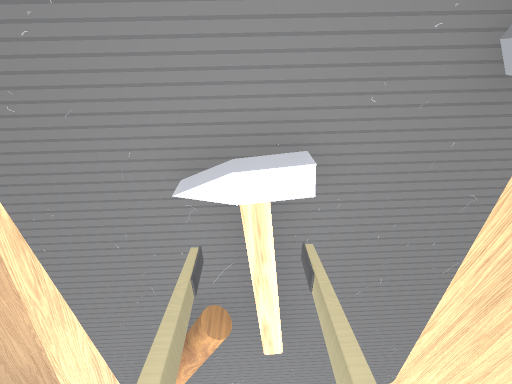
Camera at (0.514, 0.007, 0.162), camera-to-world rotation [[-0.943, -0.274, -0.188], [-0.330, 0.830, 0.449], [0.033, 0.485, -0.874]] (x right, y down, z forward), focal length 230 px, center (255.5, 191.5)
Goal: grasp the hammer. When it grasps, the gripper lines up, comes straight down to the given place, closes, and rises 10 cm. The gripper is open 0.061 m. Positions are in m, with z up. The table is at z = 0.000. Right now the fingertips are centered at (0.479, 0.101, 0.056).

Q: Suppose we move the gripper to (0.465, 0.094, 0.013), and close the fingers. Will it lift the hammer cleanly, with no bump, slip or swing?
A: Yes

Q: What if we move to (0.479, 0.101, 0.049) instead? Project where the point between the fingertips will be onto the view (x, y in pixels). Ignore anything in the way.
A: (252, 244)

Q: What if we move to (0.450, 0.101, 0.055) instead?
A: (294, 261)

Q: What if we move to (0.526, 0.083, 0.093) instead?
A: (156, 258)

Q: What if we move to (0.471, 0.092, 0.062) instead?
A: (270, 251)

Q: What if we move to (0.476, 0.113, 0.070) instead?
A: (251, 283)

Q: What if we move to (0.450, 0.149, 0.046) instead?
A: (267, 294)

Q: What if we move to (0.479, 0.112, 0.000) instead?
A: (247, 213)
